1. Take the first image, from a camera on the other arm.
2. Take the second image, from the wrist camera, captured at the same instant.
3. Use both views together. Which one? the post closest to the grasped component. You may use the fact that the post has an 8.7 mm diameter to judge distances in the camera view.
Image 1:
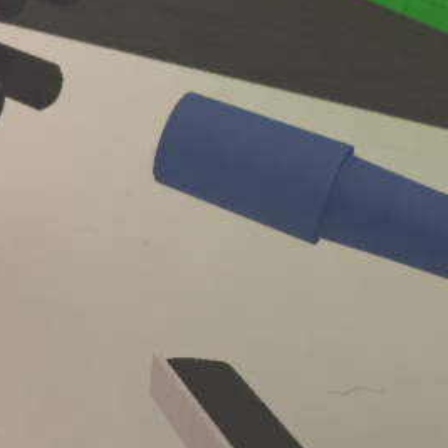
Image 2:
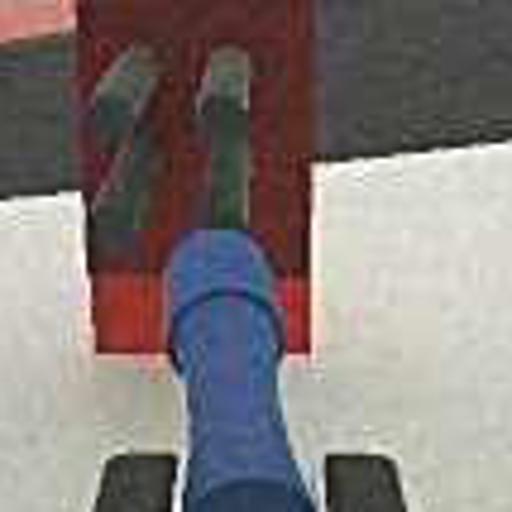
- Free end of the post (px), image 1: (53, 89)
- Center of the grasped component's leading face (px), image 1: (173, 136)
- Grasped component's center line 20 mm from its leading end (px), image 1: (309, 186)
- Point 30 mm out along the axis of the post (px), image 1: (225, 158)
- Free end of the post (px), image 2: (221, 229)
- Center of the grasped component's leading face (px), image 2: (217, 277)
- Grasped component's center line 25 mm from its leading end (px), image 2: (226, 349)
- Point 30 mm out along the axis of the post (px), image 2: (212, 299)
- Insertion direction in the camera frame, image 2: [0.00, -0.21, 0.98]
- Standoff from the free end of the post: 21.5 mm
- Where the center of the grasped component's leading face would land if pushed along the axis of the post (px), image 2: (223, 229)
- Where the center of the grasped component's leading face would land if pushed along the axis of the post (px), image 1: (54, 89)
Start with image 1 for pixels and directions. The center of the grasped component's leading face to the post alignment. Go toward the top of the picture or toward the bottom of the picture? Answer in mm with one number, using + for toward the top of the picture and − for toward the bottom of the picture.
-0.1
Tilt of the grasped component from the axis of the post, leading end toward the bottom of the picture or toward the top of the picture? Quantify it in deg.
1.7° down
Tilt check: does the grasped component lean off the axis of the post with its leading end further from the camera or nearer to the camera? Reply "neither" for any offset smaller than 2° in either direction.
Nearer
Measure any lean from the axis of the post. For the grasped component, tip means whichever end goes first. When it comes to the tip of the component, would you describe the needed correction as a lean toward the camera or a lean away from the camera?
Away
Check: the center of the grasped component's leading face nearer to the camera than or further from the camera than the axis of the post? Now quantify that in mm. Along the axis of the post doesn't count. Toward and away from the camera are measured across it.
0.3 mm further
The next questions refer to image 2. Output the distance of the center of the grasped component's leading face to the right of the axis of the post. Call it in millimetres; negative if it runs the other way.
0.3
